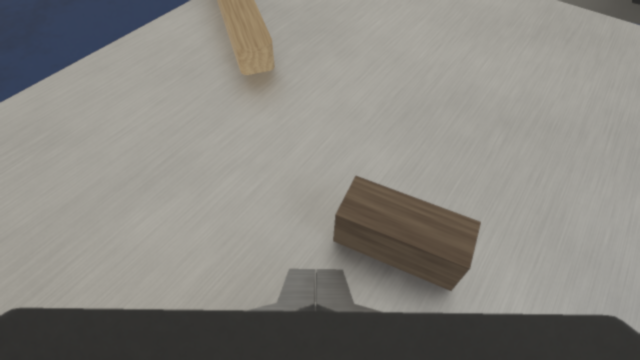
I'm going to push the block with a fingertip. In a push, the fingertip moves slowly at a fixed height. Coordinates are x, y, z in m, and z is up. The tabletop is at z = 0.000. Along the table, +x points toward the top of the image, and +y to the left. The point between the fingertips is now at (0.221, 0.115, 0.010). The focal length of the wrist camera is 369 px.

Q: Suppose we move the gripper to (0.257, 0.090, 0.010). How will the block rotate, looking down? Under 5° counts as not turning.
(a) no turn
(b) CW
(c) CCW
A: b

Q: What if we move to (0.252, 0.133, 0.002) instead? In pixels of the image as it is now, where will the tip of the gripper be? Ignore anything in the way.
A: (273, 221)
